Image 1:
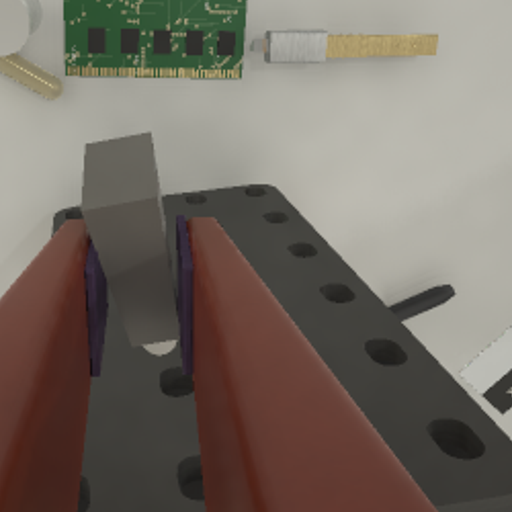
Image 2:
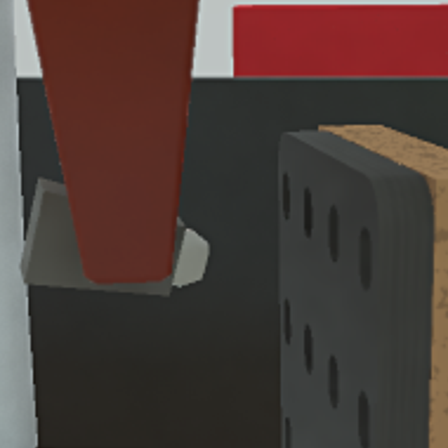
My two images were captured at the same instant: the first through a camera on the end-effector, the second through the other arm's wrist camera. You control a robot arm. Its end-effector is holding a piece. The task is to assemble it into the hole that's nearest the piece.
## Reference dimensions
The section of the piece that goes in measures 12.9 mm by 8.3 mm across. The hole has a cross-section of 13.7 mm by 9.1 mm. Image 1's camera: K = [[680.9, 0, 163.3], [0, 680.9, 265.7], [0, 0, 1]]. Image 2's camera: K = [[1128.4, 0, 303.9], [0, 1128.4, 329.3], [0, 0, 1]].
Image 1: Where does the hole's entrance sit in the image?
(199, 476)
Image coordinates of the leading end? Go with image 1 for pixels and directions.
(160, 338)
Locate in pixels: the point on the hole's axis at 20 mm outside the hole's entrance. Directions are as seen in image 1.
(192, 394)
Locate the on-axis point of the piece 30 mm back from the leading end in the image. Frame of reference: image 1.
(128, 210)
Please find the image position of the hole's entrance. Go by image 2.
(333, 233)
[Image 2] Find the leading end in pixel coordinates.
(202, 261)
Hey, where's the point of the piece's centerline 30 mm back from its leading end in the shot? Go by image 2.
(69, 236)
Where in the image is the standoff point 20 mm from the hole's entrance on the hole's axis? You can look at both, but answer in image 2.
(248, 238)
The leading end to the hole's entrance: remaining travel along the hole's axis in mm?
31 mm
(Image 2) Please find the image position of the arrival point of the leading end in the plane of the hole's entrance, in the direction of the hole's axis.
(338, 253)
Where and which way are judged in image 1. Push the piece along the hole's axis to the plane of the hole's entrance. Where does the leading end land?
(175, 468)
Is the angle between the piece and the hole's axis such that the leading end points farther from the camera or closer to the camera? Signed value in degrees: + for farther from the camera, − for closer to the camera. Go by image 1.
+15
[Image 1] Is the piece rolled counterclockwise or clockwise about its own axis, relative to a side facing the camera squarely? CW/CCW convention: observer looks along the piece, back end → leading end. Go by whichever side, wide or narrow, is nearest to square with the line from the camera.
Clockwise
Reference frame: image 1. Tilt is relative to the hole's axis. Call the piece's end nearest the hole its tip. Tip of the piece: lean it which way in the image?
Left
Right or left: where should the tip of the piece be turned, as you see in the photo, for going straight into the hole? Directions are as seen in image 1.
left
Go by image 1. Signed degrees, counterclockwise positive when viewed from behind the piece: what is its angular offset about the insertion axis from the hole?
-5
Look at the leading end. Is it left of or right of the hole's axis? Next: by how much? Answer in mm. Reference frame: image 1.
Left, 5 mm
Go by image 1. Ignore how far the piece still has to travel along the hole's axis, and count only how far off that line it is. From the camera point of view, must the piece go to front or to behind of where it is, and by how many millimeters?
To front, 3 mm
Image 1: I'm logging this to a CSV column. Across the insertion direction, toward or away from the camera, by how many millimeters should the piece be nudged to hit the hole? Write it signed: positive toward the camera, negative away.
3
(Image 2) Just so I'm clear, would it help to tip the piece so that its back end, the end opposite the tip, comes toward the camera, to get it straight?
No
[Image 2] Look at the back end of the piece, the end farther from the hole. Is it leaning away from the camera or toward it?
Toward it
